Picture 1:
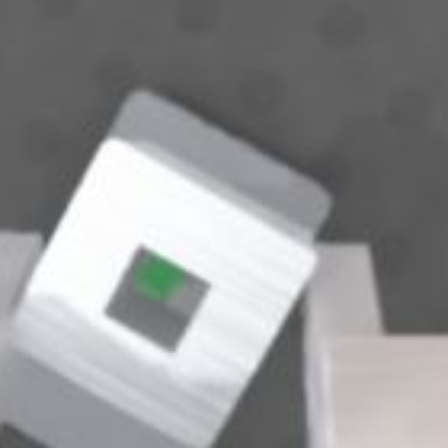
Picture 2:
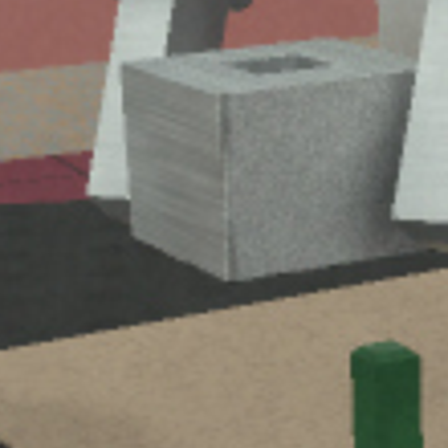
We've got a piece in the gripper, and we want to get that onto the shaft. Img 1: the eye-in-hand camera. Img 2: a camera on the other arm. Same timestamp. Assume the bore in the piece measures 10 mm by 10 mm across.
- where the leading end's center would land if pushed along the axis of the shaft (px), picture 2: (291, 350)
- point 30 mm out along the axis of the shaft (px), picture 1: (90, 343)
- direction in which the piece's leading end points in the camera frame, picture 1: [0.01, 0.05, 1.00]
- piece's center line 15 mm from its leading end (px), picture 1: (163, 291)
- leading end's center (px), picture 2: (286, 242)
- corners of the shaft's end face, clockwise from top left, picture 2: (361, 345), (391, 339), (409, 347), (378, 353)
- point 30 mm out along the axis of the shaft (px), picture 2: (377, 95)
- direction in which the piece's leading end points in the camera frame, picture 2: [0.03, 0.93, 0.37]
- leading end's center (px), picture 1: (180, 273)

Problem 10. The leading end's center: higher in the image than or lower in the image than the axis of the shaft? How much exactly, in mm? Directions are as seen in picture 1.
6.7 mm higher

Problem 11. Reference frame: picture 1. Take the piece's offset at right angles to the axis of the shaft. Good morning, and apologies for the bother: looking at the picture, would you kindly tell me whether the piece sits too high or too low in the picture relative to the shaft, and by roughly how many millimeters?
Too high, by 6.7 mm
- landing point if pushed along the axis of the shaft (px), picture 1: (191, 260)
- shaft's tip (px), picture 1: (135, 301)
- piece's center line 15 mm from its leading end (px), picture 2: (280, 114)

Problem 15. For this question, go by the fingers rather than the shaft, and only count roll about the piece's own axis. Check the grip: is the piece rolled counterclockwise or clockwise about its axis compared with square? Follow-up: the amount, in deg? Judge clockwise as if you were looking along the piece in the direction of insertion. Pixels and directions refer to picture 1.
27 deg clockwise
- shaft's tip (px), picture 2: (385, 346)

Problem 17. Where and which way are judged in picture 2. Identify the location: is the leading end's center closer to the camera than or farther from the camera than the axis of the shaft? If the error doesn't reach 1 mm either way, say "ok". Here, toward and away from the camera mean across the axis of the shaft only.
ok
